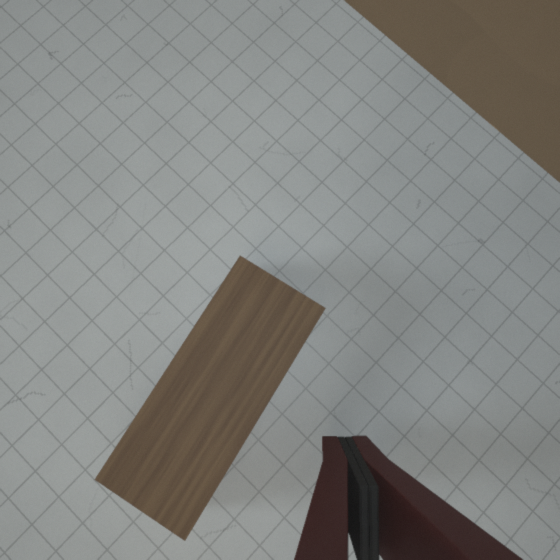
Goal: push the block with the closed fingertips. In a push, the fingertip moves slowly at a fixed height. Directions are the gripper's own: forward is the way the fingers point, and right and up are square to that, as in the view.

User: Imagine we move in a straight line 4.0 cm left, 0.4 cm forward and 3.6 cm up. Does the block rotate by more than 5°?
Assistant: Yes.
